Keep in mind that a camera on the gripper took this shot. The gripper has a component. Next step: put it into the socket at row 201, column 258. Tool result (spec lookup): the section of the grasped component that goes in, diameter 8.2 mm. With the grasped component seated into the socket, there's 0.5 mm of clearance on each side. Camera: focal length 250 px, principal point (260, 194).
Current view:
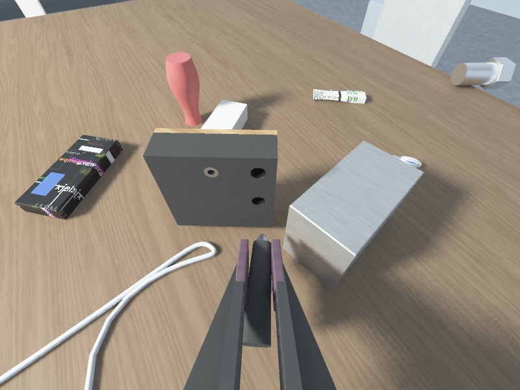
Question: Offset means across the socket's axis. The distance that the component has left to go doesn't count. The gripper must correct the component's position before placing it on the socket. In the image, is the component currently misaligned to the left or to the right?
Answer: To the right

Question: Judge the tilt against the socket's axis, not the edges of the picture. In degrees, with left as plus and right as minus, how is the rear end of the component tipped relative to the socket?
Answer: +2°

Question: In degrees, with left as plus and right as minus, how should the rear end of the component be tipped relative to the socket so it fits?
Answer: -2°

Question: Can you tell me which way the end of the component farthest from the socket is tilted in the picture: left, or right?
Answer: Left

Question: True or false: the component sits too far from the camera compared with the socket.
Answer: True

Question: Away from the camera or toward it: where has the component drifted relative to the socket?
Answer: Away from it
